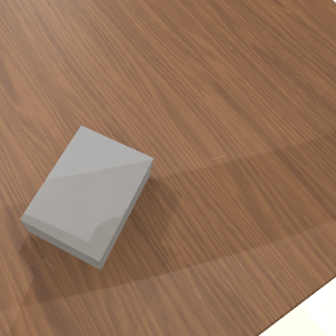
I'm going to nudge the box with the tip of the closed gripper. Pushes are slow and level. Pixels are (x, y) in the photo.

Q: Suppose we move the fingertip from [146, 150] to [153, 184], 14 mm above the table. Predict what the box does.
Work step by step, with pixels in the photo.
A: In the photo, it goes mostly down.
The center of mass is at [90, 195].
The push's line passes right of the center of mass.
Pushing down, right of the center of mass, turns it clockwise.
Answer: It slides, and turns clockwise by about 25° (seen from above).
